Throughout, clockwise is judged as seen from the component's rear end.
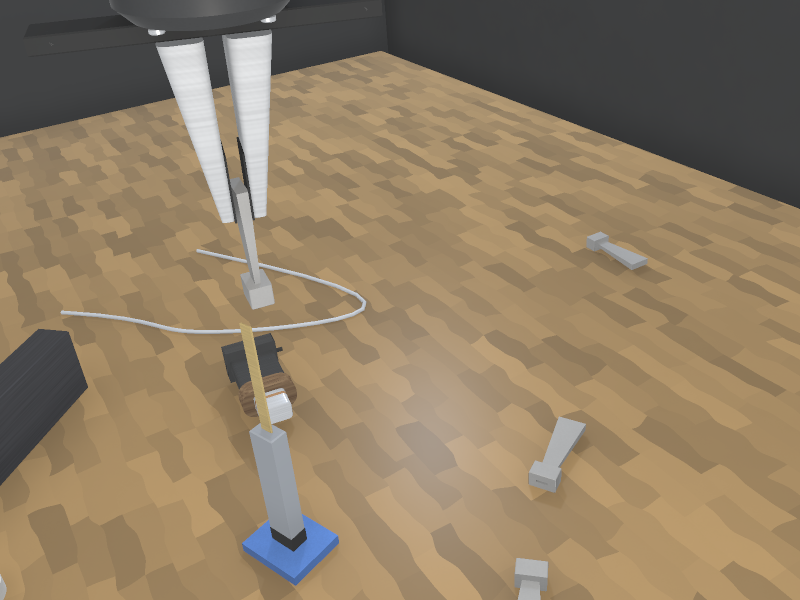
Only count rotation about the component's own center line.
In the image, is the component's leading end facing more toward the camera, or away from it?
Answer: Away
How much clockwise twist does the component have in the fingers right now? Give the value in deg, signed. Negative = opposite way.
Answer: -7
